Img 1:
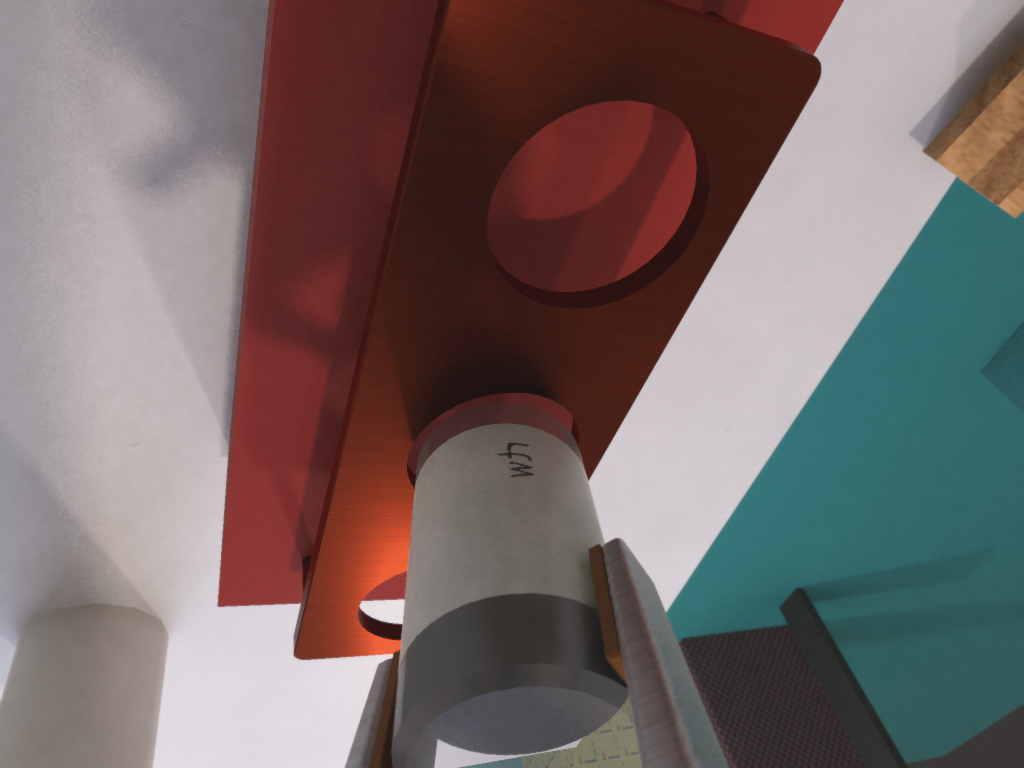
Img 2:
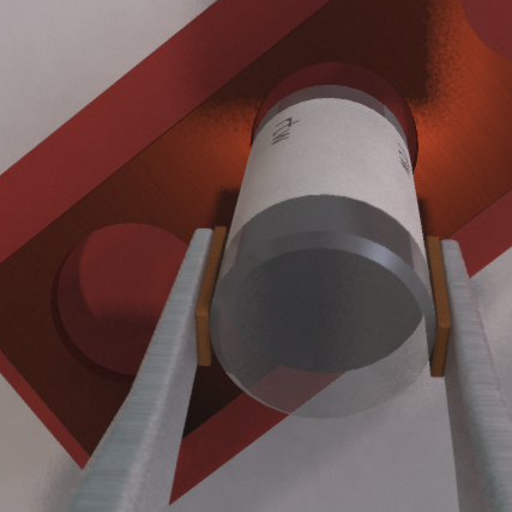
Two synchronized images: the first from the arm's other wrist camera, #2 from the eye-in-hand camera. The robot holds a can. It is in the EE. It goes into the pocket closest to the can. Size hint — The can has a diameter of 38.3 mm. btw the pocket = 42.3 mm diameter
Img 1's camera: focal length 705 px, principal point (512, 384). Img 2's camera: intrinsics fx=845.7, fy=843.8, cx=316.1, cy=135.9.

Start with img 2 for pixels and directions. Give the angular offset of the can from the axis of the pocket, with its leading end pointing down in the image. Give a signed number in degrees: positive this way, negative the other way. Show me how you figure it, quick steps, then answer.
Leading end at (330, 155)
50 mm back along its center line: (325, 263)
If it were straight, that would be at (329, 186)
The difference has a component of 80.1 px down in the image
At about 5.21 px/mm, that's 80.1 / 5.21 = 15.4 mm
Its rear end leans asin(15.4 / 50) = 18° that way, so its leading end points up in the image
Answer: -18

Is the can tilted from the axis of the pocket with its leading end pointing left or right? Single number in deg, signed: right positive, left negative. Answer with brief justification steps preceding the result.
Leading end at (330, 155)
50 mm back along its center line: (325, 263)
If it were straight, that would be at (329, 186)
The difference has a component of 4.6 px left
At about 5.3 px/mm, that's 4.6 / 5.3 = 0.9 mm
Its rear end leans asin(0.9 / 50) = 1° that way, so its leading end points right
Answer: 1

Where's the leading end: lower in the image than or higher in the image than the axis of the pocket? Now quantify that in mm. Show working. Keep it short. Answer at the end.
Leading end at (330, 155), pocket at (334, 146)
Gap along the axis ≈ 5.4 mm
Pushed straight in, it lands at (330, 152)
Its miss has a component of 6.5 px down in the image
Scale that way ≈ 3.94 px/mm
Offset = 6.5 / 3.94 = 1.6 mm
Answer: 1.6 mm lower

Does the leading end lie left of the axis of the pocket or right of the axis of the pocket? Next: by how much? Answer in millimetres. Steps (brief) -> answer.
Leading end at (330, 155), pocket at (334, 146)
Gap along the axis ≈ 5.4 mm
Pushed straight in, it lands at (330, 152)
Its miss has a component of 4.2 px left
Scale that way ≈ 3.98 px/mm
Offset = 4.2 / 3.98 = 1.1 mm
Answer: 1.1 mm left
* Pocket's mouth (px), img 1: (495, 456)
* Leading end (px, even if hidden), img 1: (499, 468)
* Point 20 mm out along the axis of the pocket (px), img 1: (514, 524)
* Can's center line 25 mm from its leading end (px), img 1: (505, 540)
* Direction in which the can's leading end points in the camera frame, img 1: [-0.07, -0.48, 0.87]
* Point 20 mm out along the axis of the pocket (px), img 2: (334, 155)
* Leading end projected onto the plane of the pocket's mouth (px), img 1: (494, 451)
